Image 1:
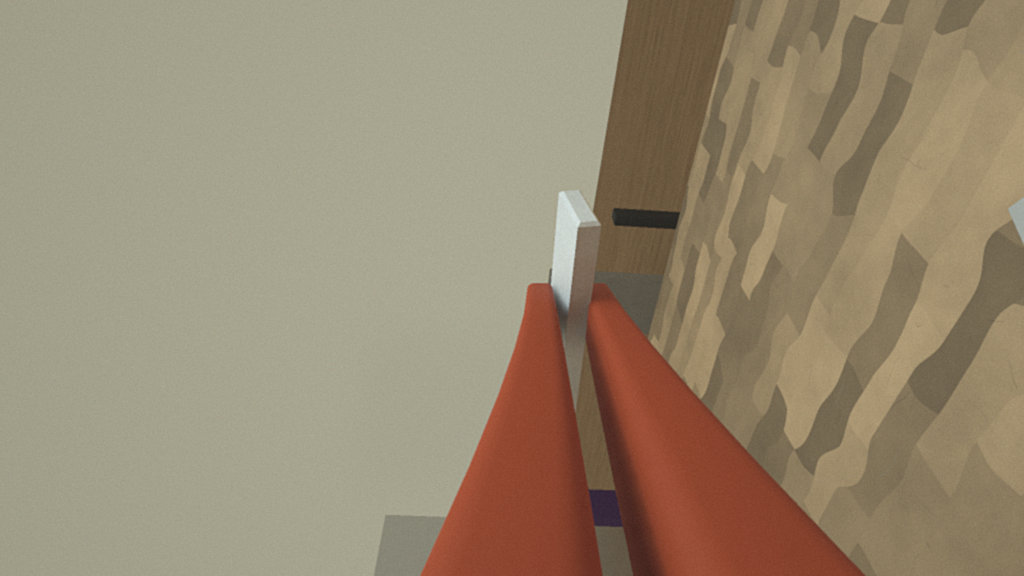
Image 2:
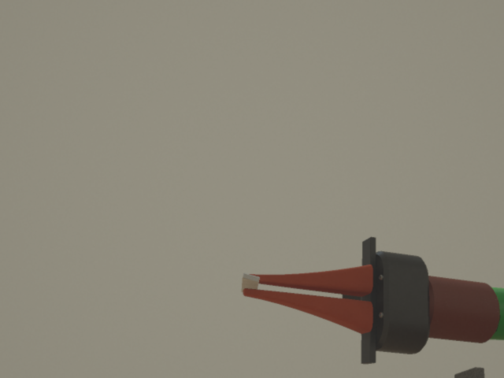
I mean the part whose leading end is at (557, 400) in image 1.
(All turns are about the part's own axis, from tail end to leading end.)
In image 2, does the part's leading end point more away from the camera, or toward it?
toward

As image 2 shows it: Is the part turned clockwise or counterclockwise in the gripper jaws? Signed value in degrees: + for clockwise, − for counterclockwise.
11

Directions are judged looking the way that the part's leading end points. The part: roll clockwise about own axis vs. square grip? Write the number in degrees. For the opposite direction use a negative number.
-11
